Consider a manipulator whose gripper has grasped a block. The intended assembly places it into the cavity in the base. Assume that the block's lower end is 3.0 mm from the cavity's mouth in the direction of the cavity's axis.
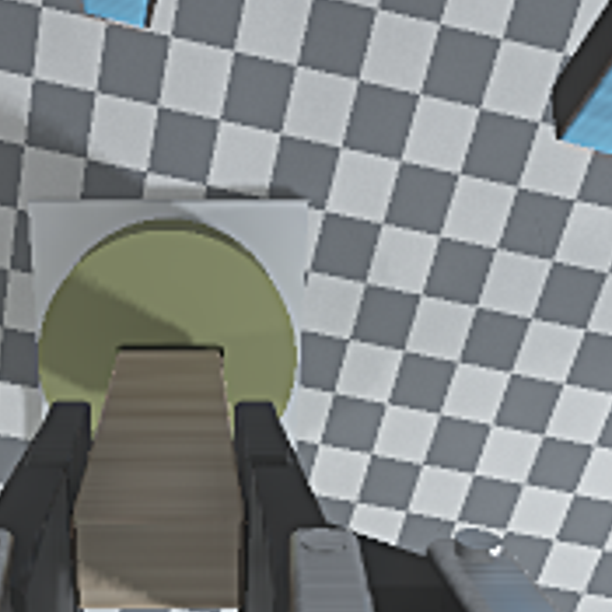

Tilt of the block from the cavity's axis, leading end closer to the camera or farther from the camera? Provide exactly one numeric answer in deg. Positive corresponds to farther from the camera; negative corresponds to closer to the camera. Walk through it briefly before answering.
If it were straight, the block would be seen about 16° from end-on
It's seen about 17° from end-on
Its rear end leans 17 - 16 = 1° farther from the camera, so its leading end points closer to the camera
Answer: -1
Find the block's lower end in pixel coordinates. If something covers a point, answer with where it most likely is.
(169, 381)
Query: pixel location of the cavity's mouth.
(169, 379)
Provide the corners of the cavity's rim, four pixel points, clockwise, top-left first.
(114, 345), (224, 345), (223, 412), (117, 412)
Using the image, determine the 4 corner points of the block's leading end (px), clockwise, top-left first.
(121, 355), (216, 355), (215, 408), (123, 408)
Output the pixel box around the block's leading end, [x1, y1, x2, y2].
[121, 355, 216, 408]
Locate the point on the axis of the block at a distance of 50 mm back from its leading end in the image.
(163, 471)
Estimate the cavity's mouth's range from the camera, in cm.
18.5 cm
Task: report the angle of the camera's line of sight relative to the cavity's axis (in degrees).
16°
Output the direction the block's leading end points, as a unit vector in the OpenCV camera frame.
[0.00, -0.40, 0.92]
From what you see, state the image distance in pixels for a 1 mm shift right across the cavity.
4.6
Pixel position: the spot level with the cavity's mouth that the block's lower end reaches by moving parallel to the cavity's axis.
(169, 378)
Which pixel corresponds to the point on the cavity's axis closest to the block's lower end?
(169, 383)
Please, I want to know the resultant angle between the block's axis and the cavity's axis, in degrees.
0°
